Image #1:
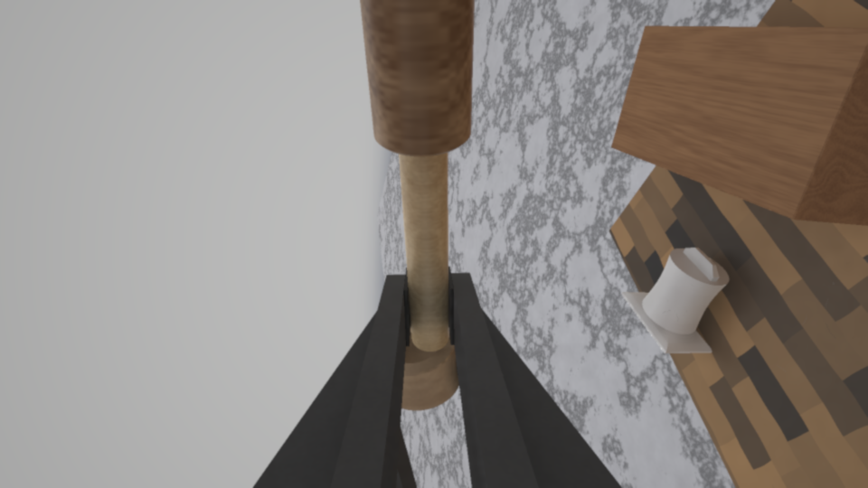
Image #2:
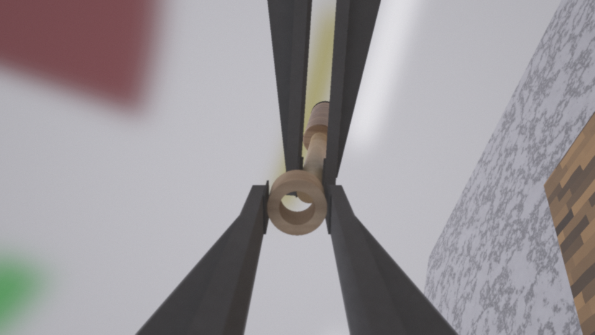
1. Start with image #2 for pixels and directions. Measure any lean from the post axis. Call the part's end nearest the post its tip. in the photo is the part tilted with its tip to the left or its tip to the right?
left
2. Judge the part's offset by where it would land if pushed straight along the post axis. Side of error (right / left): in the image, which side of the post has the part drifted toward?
Left
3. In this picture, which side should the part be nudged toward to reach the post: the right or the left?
It should be nudged toward the right.
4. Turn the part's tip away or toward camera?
toward
